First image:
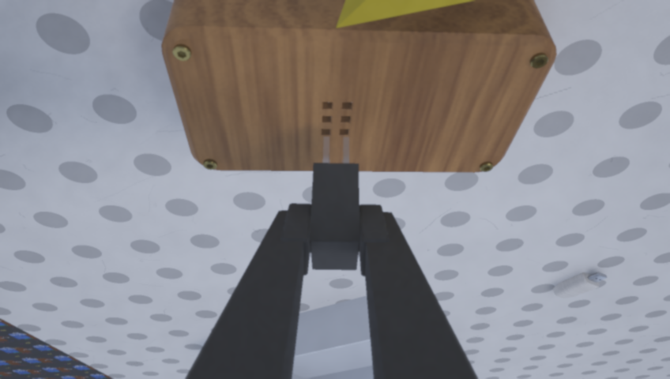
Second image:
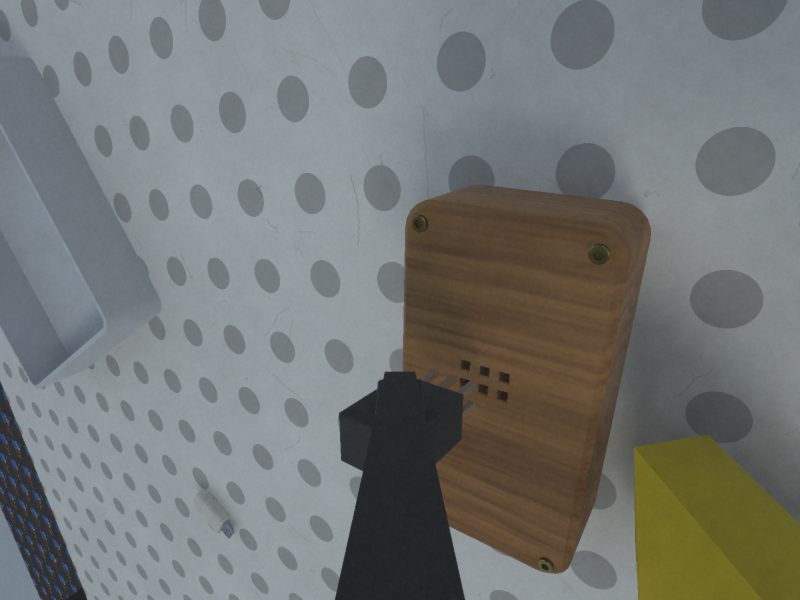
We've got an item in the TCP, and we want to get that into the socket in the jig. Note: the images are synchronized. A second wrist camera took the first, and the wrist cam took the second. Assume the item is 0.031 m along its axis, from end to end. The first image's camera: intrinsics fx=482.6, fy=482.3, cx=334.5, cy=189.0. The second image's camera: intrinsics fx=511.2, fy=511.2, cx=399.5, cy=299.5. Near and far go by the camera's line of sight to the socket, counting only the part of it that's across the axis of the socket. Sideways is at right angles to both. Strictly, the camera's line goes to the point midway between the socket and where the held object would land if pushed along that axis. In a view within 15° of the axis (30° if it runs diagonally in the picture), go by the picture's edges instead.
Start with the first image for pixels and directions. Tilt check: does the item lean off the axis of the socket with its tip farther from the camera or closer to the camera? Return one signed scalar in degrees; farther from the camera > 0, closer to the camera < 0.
-3
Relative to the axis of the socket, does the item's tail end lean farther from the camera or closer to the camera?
Farther
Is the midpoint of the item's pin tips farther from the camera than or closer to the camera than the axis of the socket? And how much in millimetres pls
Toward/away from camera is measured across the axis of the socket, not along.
Farther, 4.5 mm
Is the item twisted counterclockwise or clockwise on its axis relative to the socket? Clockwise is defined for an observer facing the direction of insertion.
Counterclockwise
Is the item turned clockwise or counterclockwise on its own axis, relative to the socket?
Counterclockwise
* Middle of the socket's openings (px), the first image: [336, 120]
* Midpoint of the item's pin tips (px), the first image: [336, 150]
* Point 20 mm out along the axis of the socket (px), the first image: [338, 179]
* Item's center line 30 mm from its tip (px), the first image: [334, 251]
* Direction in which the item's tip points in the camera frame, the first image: [0.01, -0.84, 0.54]
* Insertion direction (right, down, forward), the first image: [-0.03, -0.81, 0.58]
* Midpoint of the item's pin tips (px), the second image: [453, 388]
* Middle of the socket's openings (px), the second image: [483, 380]
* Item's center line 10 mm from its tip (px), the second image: [430, 405]
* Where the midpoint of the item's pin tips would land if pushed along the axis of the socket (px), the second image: [466, 375]
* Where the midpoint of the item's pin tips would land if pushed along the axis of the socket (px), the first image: [335, 131]
